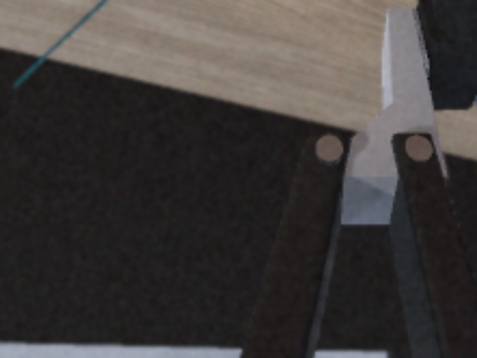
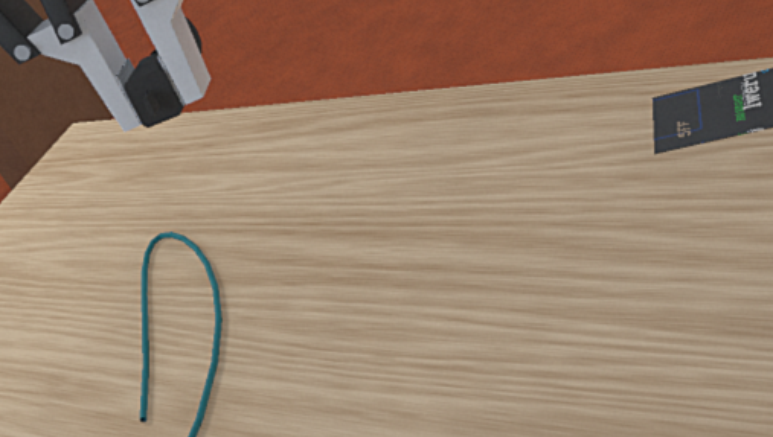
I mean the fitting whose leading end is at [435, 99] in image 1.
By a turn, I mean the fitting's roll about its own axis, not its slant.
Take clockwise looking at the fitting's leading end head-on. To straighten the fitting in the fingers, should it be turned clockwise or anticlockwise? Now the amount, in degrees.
anticlockwise, 2.0°
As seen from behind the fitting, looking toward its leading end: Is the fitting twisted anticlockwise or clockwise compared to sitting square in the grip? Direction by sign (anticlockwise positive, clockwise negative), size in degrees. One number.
2.0
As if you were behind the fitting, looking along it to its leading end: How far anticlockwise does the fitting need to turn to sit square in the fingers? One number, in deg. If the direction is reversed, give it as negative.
-2.0
